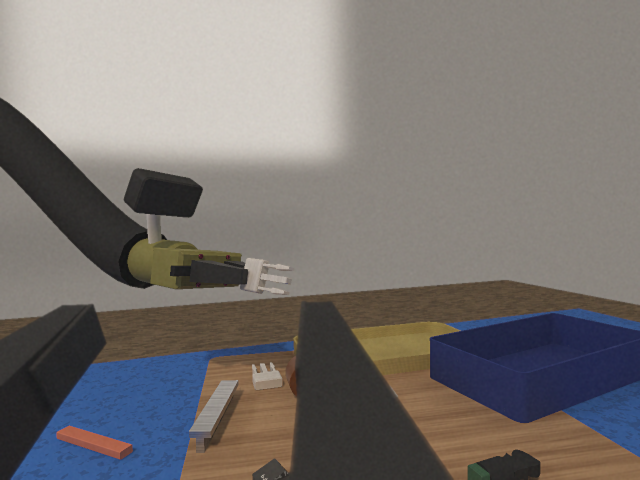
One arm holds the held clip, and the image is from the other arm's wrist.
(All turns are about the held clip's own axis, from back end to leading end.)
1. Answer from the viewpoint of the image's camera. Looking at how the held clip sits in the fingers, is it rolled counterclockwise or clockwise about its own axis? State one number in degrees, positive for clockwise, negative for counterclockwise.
11

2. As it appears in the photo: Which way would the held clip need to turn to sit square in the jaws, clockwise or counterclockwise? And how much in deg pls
11° counterclockwise
